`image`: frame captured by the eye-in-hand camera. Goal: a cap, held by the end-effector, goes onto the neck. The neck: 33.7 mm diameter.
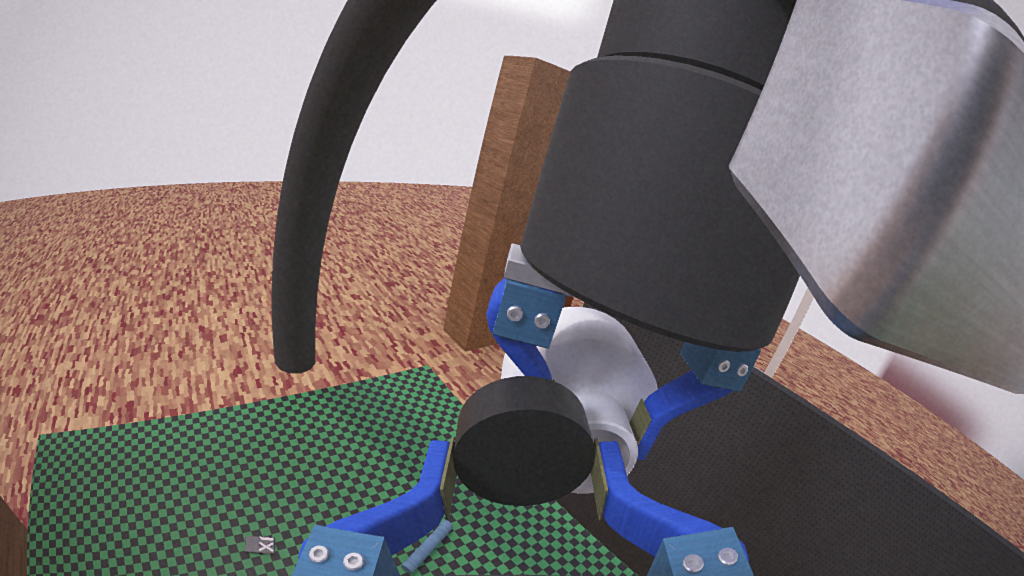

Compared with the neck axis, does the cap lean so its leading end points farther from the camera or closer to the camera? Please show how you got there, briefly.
If it were straight, the cap would be seen about 36° from end-on
It's seen about 42° from end-on
Its back end leans 42 - 36 = 6° farther from the camera, so its leading end points closer to the camera
So: Closer

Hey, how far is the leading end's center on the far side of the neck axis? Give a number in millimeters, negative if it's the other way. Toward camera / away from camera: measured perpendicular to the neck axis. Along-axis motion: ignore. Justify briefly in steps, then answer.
Leading end at [522, 427], neck at [590, 461]
Gap along the axis ≈ 2.3 mm
Pushed straight on, it lands at [522, 423]
Its miss has a component of 45.0 px closer to the camera
Scale that way ≈ 2.32 px/mm
Offset = 45.0 / 2.32 = 19.4 mm
So: -19.4
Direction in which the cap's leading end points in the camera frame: [-0.04, -0.36, 0.93]
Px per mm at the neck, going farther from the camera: 2.1
